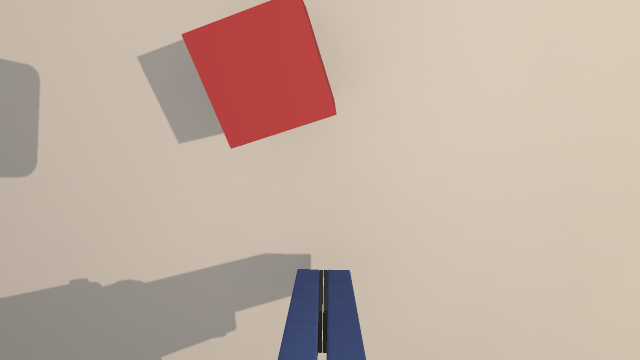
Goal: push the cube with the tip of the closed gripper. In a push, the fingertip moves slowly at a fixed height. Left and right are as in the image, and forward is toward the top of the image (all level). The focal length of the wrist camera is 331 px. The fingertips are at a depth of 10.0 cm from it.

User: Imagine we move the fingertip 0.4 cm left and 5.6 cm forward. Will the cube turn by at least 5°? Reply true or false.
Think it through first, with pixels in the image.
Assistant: The push goes from (323, 290) to (308, 101).
In the image, it goes mostly up.
The center of mass is at (271, 72).
The push's line passes right of the center of mass.
Pushing up, right of the center of mass, turns it counterclockwise.
Answer: true
